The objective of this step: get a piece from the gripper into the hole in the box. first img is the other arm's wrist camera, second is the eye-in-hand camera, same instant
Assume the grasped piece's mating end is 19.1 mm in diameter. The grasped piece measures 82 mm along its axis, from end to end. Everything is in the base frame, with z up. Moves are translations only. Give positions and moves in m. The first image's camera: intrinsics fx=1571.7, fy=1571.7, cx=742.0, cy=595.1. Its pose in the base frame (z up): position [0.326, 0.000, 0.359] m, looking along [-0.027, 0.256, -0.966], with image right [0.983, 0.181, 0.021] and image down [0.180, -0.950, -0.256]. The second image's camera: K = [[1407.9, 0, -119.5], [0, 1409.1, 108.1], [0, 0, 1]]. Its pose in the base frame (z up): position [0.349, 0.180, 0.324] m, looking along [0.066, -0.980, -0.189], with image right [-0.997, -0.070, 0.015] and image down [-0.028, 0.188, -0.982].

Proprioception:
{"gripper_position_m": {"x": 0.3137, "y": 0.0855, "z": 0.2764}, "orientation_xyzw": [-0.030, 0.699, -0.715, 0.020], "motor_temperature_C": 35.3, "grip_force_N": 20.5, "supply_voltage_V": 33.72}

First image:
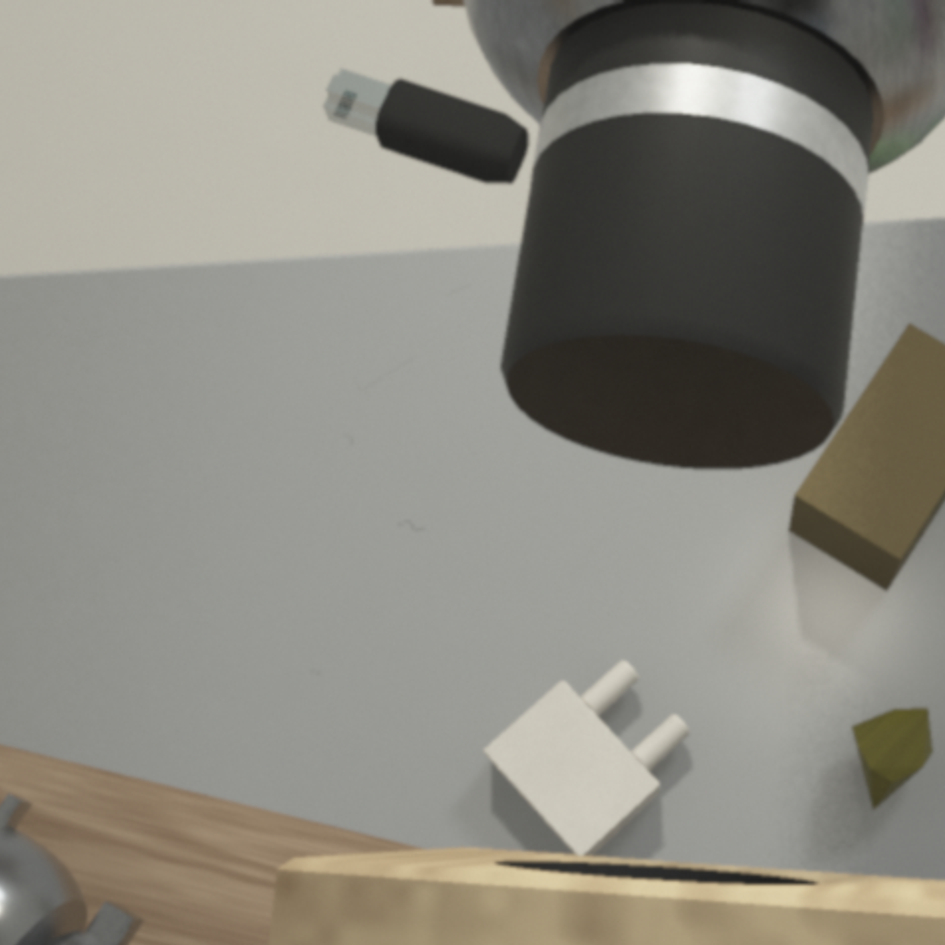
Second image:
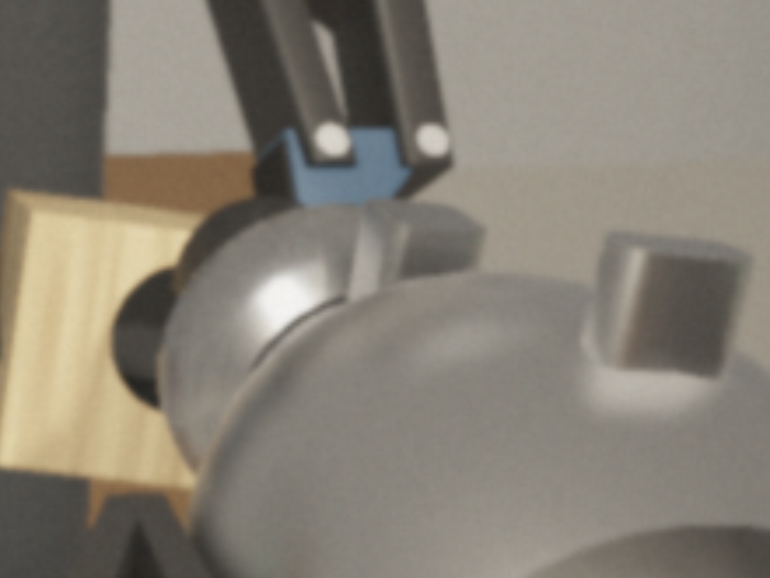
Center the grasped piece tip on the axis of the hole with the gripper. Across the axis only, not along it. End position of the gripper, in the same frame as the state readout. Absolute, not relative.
{"x": 0.3141, "y": 0.0872, "z": 0.2639}
